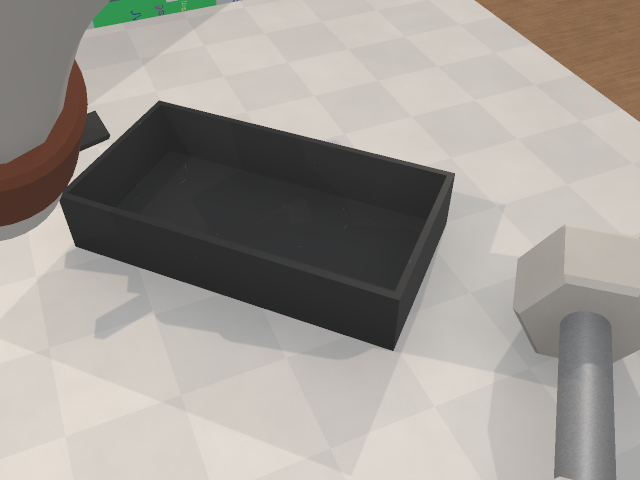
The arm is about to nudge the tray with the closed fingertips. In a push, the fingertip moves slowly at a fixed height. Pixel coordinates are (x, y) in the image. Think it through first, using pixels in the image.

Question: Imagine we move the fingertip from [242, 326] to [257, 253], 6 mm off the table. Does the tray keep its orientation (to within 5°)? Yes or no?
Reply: Center of mass: [262, 219]
Looking along the push, its line passes 1 mm left of the center of mass.
That leaves almost no lever to turn it.
Answer: Yes
